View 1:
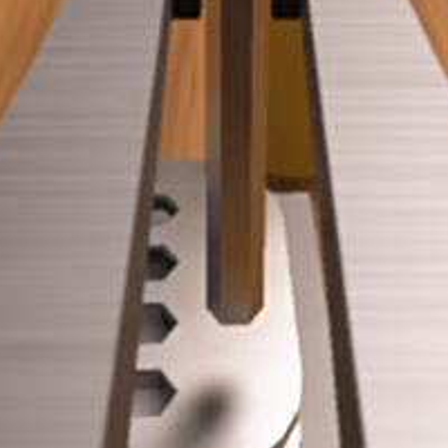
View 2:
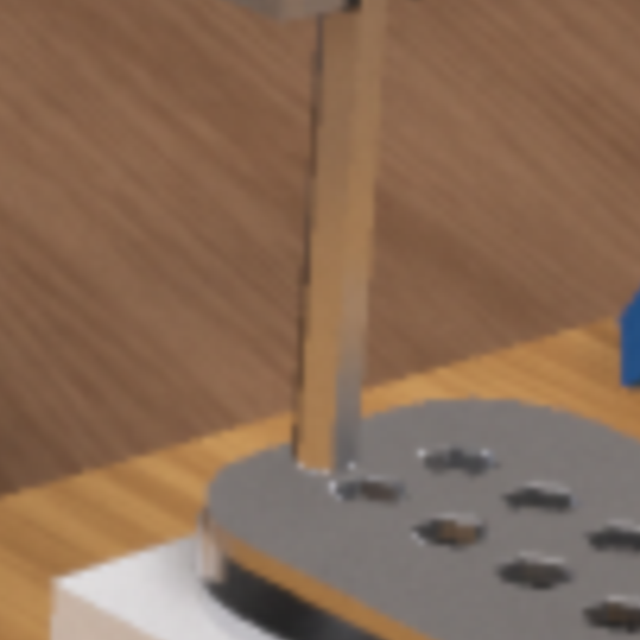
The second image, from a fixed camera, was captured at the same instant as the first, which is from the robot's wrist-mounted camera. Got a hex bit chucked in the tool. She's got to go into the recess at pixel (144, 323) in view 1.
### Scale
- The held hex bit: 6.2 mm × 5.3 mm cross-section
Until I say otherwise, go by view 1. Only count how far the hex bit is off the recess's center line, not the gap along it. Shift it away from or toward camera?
Away
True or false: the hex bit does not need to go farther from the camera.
False
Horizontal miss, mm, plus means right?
9.8 mm
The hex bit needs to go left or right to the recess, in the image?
Left
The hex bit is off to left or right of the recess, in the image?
Right
